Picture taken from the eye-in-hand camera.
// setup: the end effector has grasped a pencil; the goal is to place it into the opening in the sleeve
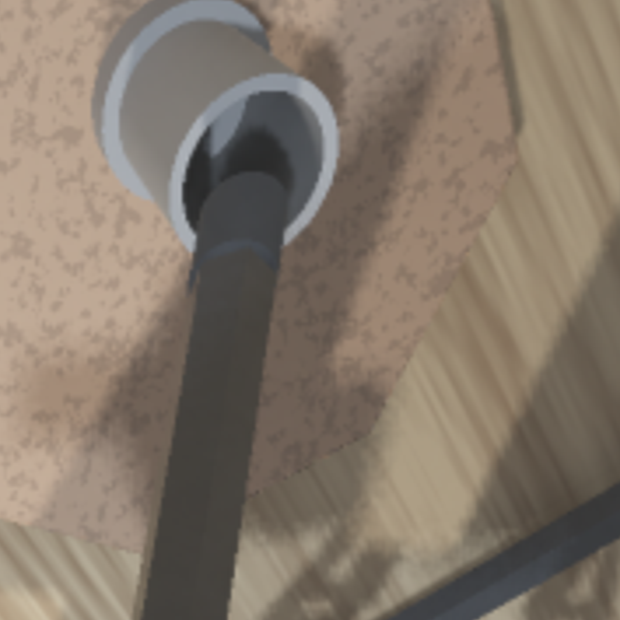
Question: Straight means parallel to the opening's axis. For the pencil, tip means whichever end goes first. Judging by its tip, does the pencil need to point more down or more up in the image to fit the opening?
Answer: down

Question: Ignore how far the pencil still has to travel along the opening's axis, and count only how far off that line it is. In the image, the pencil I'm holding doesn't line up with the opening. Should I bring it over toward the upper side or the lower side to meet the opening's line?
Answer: upper

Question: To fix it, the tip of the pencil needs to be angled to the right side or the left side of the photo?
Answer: It needs to be angled to the left side.

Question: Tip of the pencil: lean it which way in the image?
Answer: Left

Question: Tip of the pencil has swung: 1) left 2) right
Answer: 2
